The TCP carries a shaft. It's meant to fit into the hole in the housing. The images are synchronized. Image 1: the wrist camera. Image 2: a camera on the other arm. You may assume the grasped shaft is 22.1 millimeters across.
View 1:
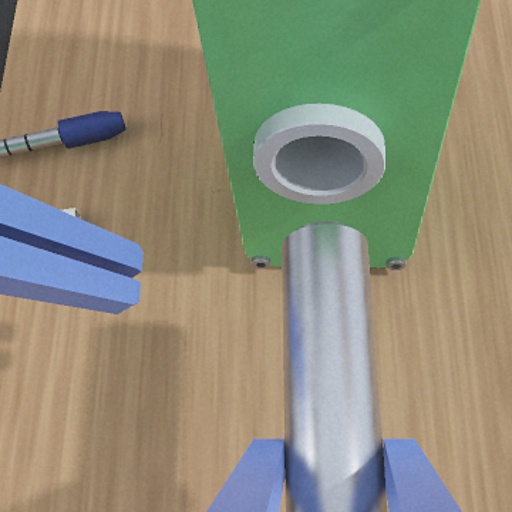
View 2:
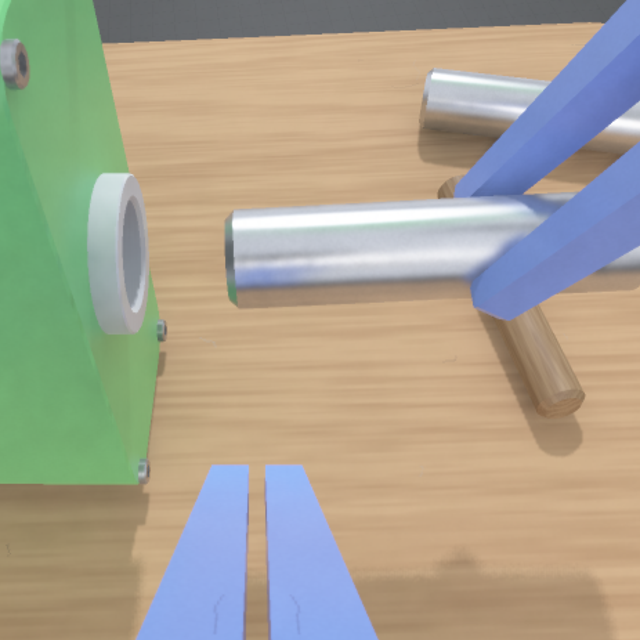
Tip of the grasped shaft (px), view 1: (324,240)
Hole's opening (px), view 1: (319,167)
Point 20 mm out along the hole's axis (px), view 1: (318,233)
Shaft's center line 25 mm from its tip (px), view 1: (328,329)
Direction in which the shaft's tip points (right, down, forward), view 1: [-0.04, -0.92, 0.39]
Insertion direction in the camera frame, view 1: [0.00, -0.92, 0.38]
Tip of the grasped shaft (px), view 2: (227,260)
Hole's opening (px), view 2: (135,254)
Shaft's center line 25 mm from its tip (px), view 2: (340,254)
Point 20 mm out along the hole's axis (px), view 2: (226,253)
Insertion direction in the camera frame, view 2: [-1.00, 0.00, 0.04]
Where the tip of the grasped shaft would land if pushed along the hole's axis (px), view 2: (138,260)
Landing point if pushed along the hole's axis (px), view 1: (325,175)

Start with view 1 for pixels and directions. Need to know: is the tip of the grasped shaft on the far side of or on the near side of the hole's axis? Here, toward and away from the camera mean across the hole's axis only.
Far side

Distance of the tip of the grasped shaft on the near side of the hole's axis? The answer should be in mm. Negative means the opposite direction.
-3.5

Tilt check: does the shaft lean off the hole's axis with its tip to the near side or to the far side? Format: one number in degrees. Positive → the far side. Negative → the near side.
1

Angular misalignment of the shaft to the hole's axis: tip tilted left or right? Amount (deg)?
2 degrees left

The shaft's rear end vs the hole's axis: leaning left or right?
Right

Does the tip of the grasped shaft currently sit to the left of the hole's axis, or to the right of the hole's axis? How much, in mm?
1.5 mm right

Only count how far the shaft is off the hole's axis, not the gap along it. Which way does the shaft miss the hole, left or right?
right

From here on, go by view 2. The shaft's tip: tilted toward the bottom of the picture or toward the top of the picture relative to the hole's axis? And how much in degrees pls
2 degrees down

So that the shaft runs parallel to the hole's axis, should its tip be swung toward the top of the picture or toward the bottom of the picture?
Up

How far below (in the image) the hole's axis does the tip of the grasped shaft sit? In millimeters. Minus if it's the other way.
1.3

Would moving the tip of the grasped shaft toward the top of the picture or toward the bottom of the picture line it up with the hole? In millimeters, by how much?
1.3 mm up
